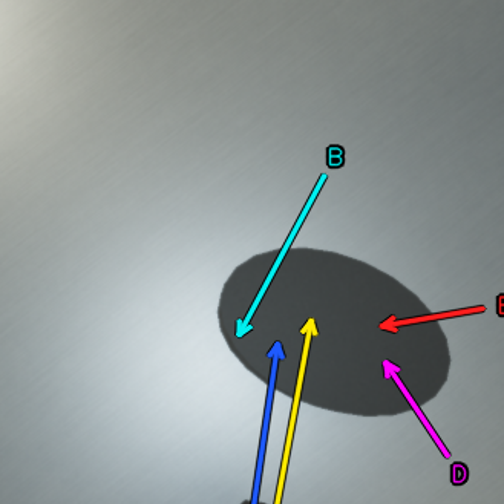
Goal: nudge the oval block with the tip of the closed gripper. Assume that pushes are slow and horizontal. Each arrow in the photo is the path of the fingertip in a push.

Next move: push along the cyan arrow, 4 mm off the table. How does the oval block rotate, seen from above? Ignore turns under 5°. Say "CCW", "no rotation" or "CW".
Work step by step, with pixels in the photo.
The push goes from [324, 175] to [239, 334].
In the photo, it goes mostly down.
The center of mass is at [326, 334]. Projected to the push's height, it's at [320, 336].
The push's line passes left of the center of mass.
Pushing down, left of the center of mass, turns it counterclockwise.
Answer: CCW
